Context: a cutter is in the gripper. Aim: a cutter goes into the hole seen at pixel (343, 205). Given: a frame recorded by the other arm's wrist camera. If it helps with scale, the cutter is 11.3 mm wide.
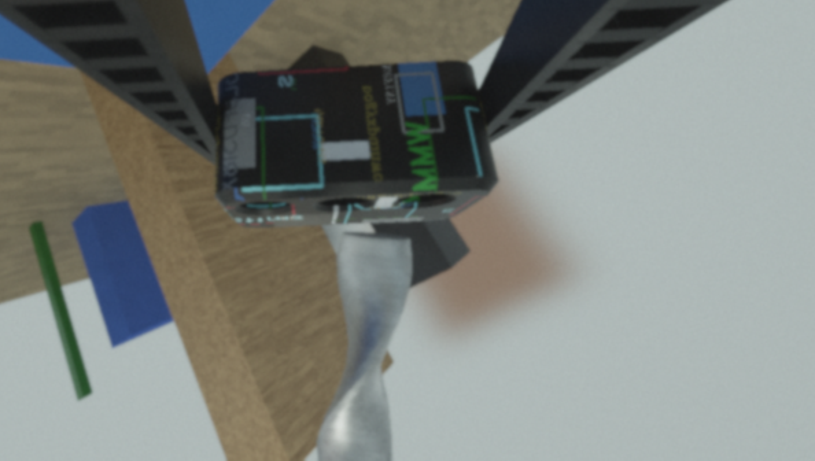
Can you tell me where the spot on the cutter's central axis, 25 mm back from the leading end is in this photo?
(359, 403)

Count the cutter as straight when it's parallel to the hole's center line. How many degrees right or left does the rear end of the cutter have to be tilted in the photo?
11° right.

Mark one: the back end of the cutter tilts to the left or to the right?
left

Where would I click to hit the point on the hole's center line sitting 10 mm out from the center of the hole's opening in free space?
(347, 250)

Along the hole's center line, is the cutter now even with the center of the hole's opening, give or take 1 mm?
no

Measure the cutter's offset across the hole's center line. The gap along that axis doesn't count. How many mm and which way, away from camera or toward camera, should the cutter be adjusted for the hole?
30.1 mm away from the camera.

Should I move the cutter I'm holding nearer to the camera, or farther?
I should move it farther.

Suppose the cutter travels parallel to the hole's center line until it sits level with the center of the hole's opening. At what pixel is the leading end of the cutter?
(368, 162)

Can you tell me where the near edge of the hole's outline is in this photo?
(342, 199)

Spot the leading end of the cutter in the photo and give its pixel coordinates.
(376, 235)

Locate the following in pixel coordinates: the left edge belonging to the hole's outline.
(317, 207)

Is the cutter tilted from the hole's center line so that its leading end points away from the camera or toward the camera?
toward

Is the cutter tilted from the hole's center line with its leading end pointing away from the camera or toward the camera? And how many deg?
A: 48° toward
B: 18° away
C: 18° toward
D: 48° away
C
